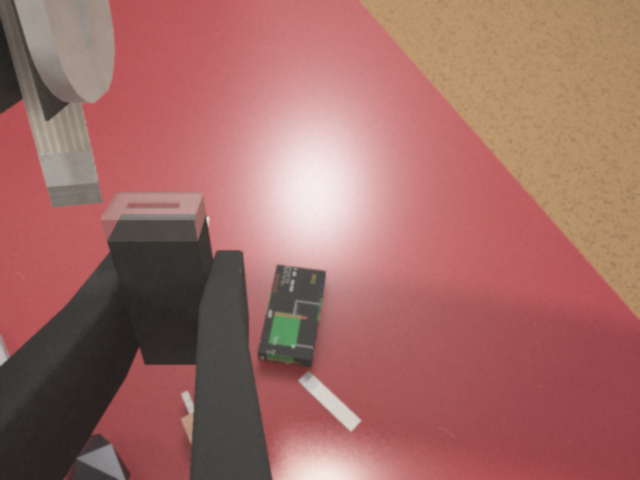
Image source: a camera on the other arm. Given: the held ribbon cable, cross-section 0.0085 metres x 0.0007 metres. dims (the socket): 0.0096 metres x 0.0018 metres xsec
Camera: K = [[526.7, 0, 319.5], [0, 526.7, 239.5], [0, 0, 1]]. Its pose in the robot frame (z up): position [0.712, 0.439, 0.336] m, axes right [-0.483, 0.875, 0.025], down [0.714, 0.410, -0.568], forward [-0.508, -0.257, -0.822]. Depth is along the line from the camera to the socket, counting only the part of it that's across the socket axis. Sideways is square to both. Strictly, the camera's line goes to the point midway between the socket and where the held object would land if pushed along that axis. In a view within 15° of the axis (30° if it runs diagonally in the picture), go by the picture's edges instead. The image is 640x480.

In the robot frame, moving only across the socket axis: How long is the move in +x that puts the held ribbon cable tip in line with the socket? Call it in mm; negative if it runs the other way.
-6.9
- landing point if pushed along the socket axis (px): (78, 205)
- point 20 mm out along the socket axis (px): (129, 99)
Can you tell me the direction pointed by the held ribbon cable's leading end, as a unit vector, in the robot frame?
[0.37, 0.22, -0.90]
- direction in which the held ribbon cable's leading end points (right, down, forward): [-0.01, 0.87, 0.50]
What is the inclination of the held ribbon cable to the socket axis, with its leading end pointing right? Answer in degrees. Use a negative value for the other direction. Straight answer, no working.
-3
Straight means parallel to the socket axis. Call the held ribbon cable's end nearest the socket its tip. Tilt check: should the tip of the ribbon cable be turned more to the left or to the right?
right
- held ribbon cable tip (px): (78, 204)
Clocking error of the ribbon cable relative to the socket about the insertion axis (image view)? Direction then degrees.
CCW 15 deg
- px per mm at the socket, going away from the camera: 2.9
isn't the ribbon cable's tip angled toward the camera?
yes
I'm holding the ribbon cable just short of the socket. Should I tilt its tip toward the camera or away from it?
Away from the camera.
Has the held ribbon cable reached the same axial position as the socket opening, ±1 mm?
yes
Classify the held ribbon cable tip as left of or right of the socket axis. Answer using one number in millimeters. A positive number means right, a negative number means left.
-12.4
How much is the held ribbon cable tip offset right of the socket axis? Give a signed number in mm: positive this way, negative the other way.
-12.4
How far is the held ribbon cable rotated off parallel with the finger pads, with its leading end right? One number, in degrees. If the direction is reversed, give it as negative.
0
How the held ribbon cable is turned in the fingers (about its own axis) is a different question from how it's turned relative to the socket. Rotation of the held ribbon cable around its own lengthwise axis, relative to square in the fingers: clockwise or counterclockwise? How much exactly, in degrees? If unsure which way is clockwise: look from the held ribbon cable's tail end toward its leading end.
15° counterclockwise
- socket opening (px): (153, 204)
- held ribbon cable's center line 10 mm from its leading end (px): (65, 151)
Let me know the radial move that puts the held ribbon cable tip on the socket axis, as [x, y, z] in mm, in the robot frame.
[-6.9, 11.5, 0.2]
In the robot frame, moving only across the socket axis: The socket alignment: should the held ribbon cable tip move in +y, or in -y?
+y
